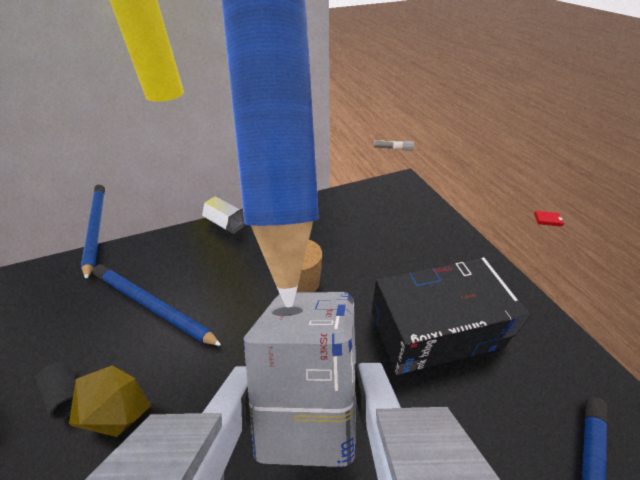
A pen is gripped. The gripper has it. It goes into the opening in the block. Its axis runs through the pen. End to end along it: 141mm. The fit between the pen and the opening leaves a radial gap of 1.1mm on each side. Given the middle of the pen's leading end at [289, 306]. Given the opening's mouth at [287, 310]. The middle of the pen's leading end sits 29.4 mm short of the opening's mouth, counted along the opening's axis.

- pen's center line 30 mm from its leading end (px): [270, 80]
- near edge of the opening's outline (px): [287, 315]
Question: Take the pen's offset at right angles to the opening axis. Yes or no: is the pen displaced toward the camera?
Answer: Yes
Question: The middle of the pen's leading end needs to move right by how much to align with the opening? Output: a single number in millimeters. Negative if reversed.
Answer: -0.4
